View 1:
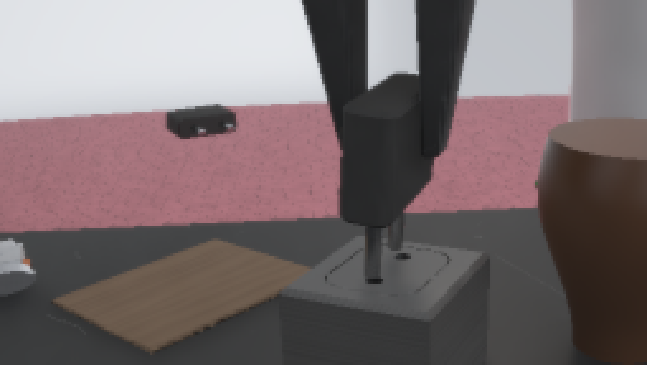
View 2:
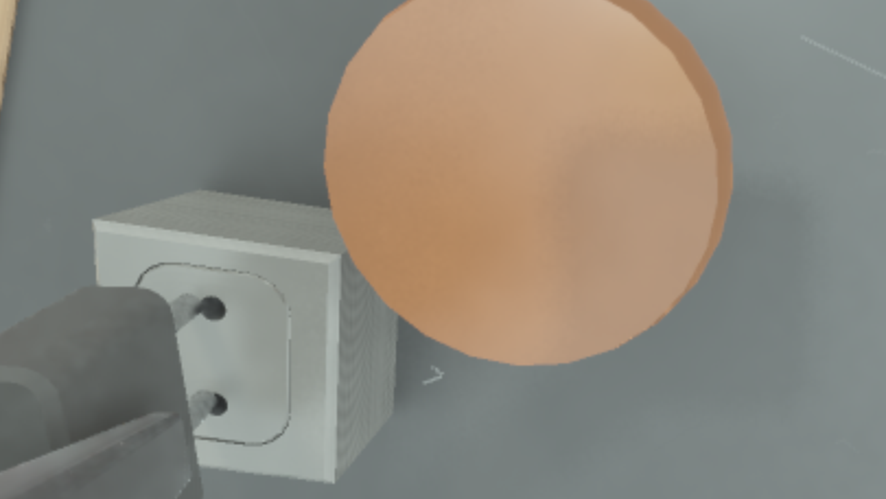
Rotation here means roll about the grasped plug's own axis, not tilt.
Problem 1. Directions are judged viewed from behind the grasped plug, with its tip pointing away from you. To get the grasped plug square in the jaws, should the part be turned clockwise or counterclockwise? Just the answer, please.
Counterclockwise

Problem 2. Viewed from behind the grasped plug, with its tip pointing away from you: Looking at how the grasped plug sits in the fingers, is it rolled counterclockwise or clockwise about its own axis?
Clockwise

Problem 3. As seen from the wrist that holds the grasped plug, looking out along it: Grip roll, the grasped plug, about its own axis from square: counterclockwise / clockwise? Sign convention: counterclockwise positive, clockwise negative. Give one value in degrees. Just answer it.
-4
